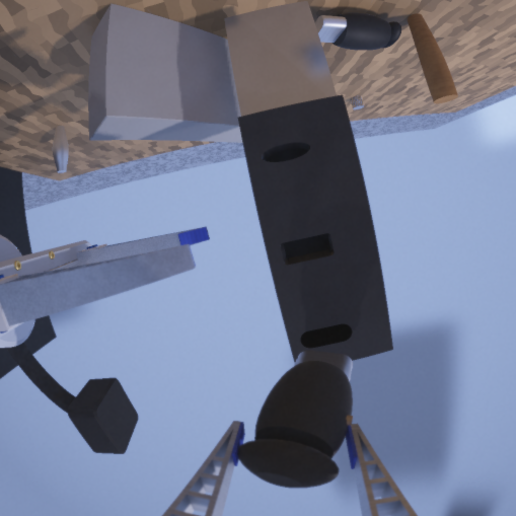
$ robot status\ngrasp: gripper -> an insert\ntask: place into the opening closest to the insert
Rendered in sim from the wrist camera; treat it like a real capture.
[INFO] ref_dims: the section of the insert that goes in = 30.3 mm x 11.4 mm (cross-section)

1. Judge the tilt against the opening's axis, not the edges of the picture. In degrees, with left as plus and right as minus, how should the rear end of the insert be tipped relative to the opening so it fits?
-15°

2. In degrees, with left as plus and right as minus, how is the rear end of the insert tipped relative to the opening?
+15°

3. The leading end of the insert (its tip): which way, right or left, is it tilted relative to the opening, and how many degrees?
Right, 15°

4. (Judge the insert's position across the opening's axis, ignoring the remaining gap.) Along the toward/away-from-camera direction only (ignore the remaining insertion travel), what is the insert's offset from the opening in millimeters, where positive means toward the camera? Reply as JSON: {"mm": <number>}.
{"mm": -7}

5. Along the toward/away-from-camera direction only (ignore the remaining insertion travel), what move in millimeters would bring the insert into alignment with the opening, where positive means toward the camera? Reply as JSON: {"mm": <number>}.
{"mm": 7}

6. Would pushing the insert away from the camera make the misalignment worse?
Yes

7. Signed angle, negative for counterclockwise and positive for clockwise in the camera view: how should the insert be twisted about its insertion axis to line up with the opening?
-13°

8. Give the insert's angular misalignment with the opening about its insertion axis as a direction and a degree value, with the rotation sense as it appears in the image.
clockwise 13 deg

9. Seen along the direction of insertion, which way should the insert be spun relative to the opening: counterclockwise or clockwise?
It should be spun counterclockwise.

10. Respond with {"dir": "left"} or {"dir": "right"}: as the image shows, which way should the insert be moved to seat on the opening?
{"dir": "right"}
